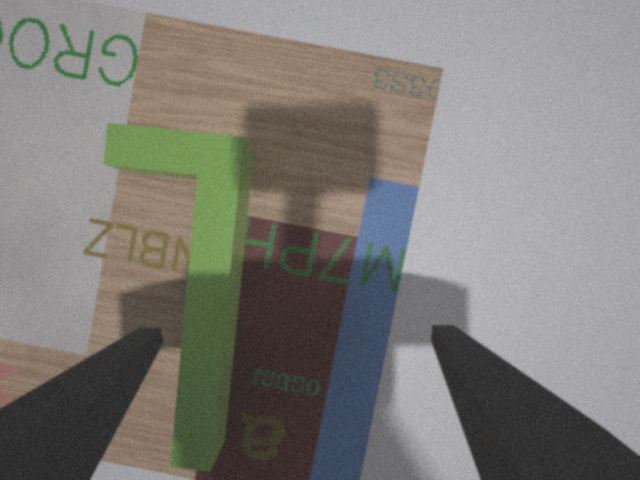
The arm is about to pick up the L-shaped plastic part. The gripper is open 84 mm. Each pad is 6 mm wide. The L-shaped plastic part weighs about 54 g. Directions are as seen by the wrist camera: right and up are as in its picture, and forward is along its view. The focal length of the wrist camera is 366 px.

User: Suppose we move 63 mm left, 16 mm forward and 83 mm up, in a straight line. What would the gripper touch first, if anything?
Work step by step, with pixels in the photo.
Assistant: Path of the gripper's tip: (295, 332) to (121, 88)
Height above the table: 51 mm to 34 mm
Nothing is in the way.
Answer: Nothing

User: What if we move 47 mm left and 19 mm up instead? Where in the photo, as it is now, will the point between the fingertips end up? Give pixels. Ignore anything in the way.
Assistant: (144, 272)

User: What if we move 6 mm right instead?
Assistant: (314, 332)
